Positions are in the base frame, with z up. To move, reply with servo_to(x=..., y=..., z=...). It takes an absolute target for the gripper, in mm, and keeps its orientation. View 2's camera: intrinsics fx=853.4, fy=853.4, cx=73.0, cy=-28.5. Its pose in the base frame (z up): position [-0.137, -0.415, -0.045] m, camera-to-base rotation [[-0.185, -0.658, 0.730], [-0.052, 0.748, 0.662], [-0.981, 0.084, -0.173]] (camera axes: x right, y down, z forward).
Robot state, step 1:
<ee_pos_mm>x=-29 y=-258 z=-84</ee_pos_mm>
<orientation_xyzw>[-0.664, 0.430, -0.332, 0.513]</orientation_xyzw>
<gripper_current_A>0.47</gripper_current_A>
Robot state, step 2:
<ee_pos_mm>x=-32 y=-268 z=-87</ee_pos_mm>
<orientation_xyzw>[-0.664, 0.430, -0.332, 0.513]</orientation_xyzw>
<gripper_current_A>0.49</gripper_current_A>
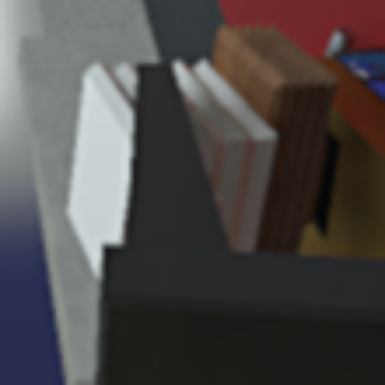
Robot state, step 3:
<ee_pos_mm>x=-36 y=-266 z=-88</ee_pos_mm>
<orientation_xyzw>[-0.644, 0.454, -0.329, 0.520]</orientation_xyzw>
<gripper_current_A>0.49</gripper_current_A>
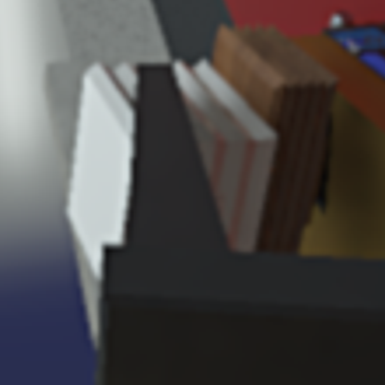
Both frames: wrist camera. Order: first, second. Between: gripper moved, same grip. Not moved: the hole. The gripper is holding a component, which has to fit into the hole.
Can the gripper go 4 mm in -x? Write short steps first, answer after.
Now at x=-36 y=-266 z=-88
Move by x=-4 y=0 z=0
x: -36 - 4 = -40
y: -266 + 0 = -266
z: -88 + 0 = -88
Answer: servo_to(x=-40, y=-266, z=-88)

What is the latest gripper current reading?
0.49 A
